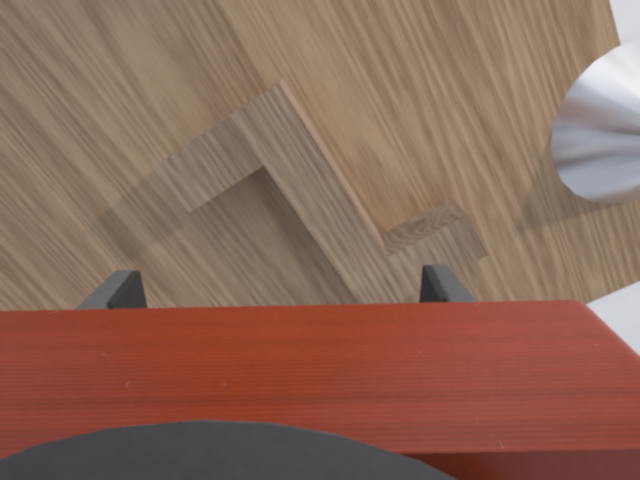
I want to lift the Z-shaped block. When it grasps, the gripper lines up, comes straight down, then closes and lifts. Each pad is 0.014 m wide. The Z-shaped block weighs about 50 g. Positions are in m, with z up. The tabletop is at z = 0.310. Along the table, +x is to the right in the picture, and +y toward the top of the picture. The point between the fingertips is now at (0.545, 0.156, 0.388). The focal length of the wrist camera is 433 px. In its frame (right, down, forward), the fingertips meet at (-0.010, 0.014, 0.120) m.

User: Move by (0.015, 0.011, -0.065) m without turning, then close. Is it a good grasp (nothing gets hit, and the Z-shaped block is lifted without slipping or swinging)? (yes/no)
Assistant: no

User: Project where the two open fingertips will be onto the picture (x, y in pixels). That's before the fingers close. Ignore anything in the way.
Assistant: (235, 183) and (424, 180)

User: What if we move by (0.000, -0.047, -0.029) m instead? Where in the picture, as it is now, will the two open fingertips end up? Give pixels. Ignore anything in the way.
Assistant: (192, 358) and (391, 355)

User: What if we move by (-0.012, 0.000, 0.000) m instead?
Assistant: (102, 291) and (378, 286)

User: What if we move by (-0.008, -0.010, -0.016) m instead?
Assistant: (143, 293) and (380, 288)

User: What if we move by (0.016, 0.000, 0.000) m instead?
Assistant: (204, 292) and (478, 287)

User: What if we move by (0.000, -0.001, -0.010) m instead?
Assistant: (157, 276) and (412, 271)

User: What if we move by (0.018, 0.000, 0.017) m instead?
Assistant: (195, 327) and (509, 320)

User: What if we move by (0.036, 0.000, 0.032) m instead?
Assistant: (263, 369) and (624, 362)

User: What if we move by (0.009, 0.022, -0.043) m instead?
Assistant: (204, 171) and (423, 168)
